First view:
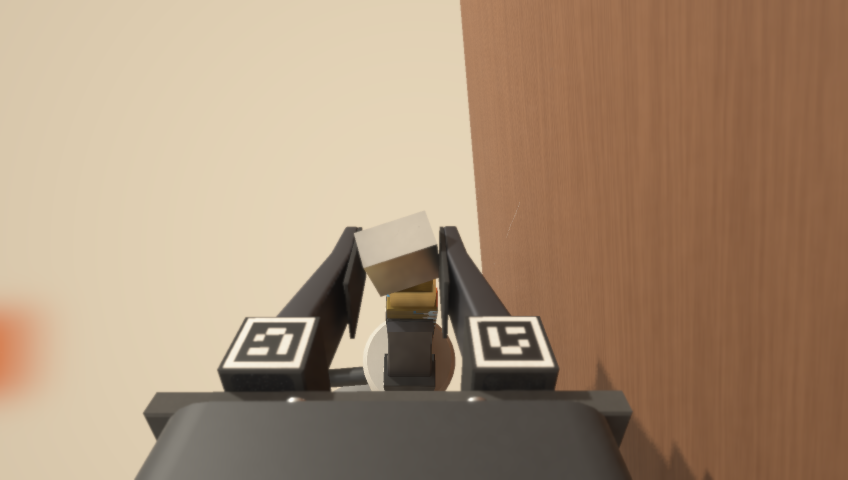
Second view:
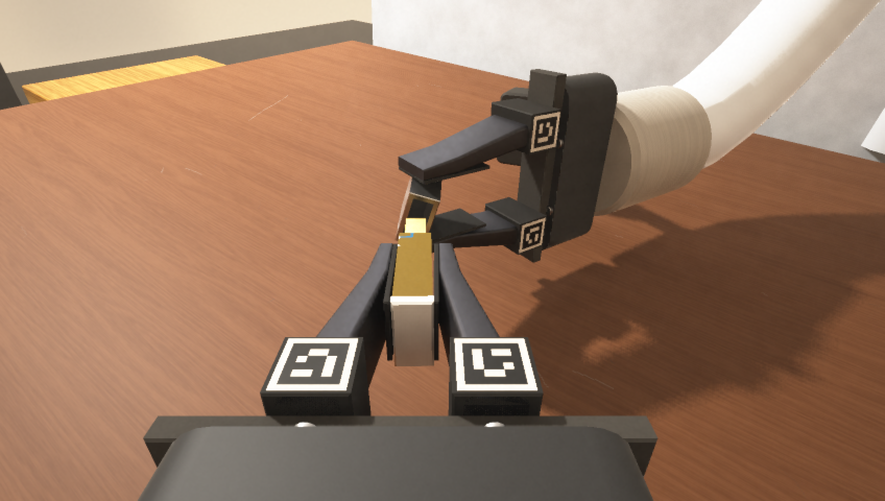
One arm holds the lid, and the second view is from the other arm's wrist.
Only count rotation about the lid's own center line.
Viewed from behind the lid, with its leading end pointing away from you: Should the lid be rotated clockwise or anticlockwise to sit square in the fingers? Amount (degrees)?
17° clockwise
